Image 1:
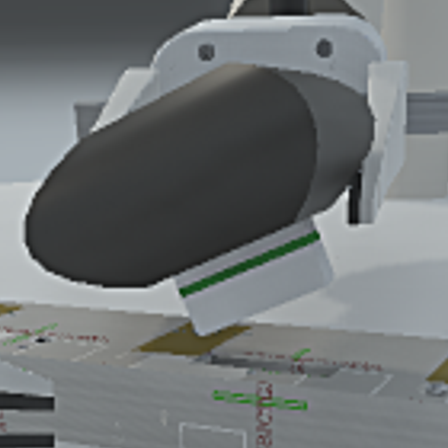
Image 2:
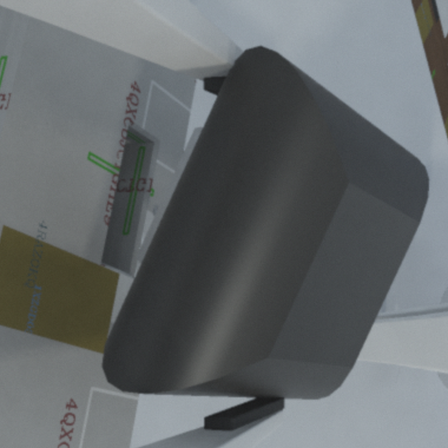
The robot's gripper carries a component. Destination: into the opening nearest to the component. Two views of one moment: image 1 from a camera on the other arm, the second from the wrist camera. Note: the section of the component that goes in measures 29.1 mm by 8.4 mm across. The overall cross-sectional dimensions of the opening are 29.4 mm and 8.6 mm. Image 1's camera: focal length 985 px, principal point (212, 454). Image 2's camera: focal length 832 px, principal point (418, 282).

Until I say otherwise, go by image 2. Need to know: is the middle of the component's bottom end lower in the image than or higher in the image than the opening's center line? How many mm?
Higher, 0.1 mm
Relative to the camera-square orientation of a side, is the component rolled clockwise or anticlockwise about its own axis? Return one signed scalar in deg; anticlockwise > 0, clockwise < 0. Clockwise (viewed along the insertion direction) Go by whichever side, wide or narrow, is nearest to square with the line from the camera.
+4.1
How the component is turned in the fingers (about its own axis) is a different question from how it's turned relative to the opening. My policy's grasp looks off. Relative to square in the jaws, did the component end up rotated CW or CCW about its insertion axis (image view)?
CW
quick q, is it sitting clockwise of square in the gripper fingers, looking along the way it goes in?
yes
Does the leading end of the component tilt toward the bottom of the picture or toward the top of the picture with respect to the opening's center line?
Up
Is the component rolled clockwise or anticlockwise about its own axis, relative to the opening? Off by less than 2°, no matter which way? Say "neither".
Anticlockwise
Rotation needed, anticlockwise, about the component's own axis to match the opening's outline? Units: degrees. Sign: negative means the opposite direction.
-7.5
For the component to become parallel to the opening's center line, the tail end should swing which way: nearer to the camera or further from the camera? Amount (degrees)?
Further, 8.0°
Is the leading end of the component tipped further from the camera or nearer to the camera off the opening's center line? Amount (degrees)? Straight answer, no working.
Further, 8.0°
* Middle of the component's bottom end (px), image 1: (266, 308)
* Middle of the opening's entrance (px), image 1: (266, 363)
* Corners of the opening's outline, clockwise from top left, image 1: (193, 361), (211, 352), (340, 365), (326, 376)
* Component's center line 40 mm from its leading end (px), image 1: (189, 119)
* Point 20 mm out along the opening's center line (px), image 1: (266, 266)
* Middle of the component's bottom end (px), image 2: (178, 197)
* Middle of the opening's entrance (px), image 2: (131, 199)
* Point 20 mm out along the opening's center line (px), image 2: (214, 196)
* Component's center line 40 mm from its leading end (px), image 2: (335, 276)
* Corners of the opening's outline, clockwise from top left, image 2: (131, 124), (157, 142), (132, 274), (103, 262)
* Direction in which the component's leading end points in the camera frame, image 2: [-0.83, -0.40, 0.40]
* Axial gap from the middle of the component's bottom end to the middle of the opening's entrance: 11.4 mm
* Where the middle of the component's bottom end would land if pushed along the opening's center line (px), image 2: (131, 199)
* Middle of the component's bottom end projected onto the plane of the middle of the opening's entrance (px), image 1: (267, 363)
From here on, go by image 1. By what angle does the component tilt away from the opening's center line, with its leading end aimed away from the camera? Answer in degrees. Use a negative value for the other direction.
-8.1
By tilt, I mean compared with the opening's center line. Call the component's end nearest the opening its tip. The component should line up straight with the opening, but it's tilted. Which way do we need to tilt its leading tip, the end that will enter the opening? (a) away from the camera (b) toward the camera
a
